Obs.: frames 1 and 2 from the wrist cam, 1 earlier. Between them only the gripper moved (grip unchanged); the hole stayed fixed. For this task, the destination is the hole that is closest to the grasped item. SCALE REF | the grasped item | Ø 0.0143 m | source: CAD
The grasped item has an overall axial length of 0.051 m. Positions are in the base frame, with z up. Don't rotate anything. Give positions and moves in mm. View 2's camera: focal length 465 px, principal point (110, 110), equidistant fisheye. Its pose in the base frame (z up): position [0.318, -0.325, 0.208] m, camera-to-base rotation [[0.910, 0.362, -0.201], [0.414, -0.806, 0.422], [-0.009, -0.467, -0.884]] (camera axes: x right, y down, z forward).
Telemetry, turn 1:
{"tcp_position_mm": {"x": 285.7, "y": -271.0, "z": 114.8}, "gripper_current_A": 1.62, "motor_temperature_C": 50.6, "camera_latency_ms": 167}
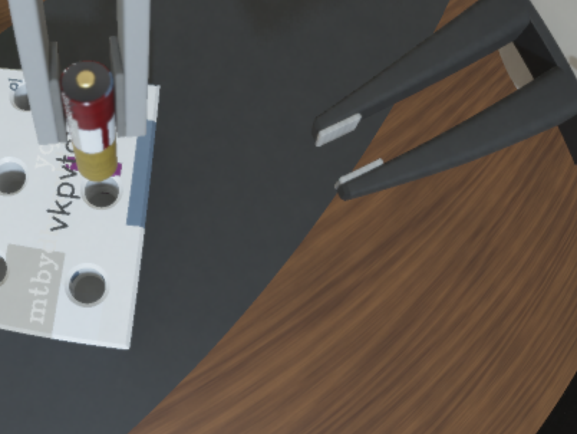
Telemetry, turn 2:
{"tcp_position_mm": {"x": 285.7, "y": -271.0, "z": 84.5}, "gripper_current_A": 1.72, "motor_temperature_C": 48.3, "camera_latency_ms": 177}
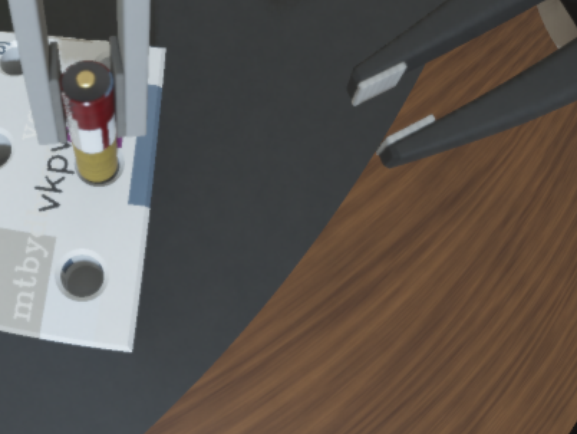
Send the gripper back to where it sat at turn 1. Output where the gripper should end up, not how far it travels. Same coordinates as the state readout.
{"x": 285.7, "y": -271.0, "z": 114.8}
